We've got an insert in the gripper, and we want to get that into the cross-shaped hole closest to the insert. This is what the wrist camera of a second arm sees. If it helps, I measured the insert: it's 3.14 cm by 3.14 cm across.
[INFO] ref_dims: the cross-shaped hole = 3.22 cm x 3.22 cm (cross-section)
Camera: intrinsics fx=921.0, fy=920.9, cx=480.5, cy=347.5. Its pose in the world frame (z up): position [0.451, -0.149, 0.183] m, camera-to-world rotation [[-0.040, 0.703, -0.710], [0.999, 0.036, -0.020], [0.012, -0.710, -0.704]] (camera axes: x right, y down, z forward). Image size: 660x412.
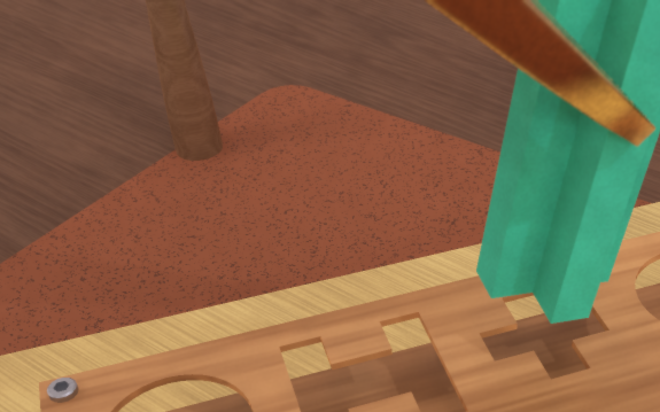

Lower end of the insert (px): (542, 276)
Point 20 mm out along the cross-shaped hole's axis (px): (549, 272)
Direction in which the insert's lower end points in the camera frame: [-0.16, 0.69, 0.70]
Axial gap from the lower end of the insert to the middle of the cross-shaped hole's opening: 20.5 mm
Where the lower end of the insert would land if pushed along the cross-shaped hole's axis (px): (538, 336)
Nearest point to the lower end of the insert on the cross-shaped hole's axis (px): (549, 271)
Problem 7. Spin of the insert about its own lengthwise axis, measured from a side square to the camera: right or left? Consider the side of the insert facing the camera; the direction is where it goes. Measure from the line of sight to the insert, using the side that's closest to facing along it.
Right
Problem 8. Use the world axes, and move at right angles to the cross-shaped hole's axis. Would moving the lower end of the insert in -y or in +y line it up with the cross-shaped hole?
+y
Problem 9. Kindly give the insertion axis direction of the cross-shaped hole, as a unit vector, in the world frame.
[0.00, 0.00, -1.00]
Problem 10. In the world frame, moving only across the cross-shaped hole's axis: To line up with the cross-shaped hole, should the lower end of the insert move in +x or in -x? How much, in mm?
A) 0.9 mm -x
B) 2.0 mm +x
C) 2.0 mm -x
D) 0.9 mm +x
C
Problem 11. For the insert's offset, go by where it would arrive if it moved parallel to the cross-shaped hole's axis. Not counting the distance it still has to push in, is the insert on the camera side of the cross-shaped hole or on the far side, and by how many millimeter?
On the camera side, 2.1 mm.
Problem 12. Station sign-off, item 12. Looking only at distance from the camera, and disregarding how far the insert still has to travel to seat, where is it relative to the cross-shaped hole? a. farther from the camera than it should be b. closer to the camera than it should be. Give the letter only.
b
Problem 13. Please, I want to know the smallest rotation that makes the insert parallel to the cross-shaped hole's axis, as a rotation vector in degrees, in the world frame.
[8, 0, 0]
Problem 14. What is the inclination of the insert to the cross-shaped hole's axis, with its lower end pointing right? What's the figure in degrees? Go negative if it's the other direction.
-9
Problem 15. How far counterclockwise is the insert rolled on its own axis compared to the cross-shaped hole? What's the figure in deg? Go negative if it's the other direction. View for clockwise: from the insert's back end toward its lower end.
0
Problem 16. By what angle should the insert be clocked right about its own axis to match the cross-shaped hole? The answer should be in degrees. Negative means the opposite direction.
0
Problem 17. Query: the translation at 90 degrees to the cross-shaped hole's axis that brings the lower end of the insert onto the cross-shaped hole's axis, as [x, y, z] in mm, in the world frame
[-2.0, 1.6, 0.0]
